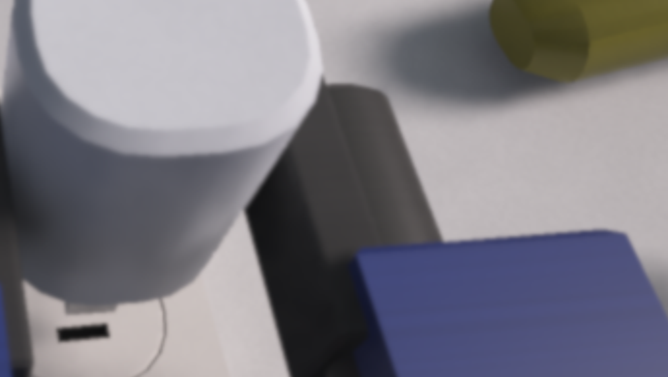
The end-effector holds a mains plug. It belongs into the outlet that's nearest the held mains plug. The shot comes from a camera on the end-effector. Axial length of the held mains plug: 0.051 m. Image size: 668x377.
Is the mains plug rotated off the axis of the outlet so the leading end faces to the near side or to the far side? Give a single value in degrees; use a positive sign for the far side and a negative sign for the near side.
+5
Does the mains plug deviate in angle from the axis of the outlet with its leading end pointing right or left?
left
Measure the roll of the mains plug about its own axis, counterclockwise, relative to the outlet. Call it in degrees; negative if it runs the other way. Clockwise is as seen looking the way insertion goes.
-1
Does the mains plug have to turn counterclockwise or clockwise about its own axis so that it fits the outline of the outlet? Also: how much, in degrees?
1° counterclockwise
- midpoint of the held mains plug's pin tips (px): [81, 263]
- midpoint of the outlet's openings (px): [74, 290]
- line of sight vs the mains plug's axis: 25°
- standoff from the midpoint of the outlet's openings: 7 mm
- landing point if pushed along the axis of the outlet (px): [75, 288]
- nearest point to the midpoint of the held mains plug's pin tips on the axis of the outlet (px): [80, 264]
